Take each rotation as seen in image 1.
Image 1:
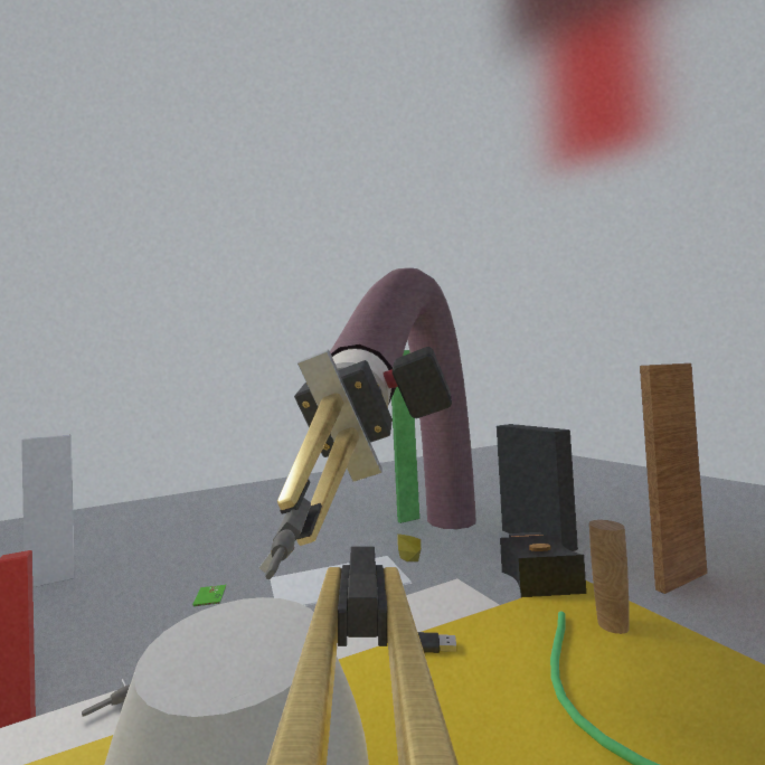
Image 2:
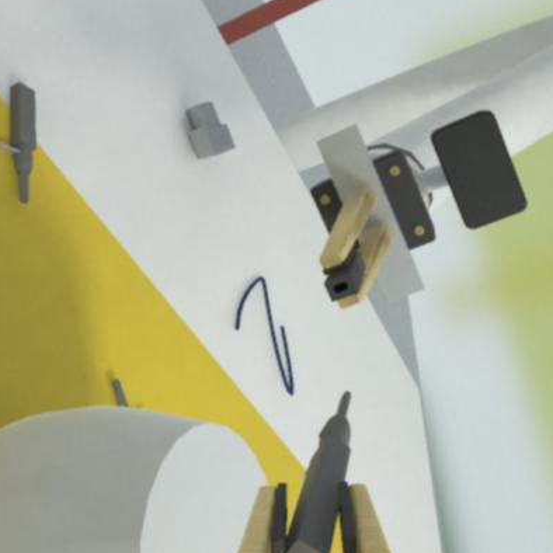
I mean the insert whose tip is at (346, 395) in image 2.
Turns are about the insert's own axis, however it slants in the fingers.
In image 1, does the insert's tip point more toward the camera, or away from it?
toward

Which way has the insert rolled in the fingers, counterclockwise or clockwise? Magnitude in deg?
counterclockwise, 30 degrees
